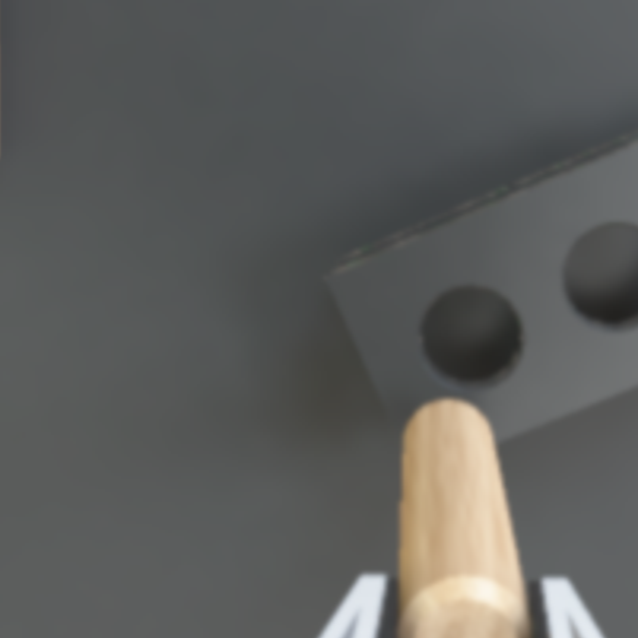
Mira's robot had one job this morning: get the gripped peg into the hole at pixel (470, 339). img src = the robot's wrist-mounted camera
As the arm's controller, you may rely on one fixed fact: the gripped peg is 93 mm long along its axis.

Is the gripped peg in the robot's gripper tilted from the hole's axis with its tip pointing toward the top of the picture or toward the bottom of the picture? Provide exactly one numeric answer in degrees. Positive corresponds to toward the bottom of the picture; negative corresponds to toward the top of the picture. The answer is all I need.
0
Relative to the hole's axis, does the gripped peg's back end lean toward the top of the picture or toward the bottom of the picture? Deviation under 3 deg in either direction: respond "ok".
ok
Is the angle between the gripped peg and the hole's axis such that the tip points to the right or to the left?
Left
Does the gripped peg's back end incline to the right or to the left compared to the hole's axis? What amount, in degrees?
2 deg right
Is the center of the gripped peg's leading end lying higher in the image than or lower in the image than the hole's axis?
Lower
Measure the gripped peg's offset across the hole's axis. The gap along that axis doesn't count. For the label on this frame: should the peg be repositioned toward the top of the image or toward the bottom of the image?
Top
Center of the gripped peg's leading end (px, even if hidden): [447, 440]
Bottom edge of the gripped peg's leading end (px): [448, 471]
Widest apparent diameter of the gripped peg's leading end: 65 px
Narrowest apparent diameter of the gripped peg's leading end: 63 px
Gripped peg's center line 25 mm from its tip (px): [451, 479]
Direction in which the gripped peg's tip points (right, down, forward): [-0.06, -0.33, 0.94]
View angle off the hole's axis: 10 deg
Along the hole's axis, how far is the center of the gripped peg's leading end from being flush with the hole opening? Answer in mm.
Can't tell exactly when looking along the axis: roughly 0 to 25 mm. A side view would settle it.
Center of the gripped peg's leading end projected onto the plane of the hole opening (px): [448, 425]
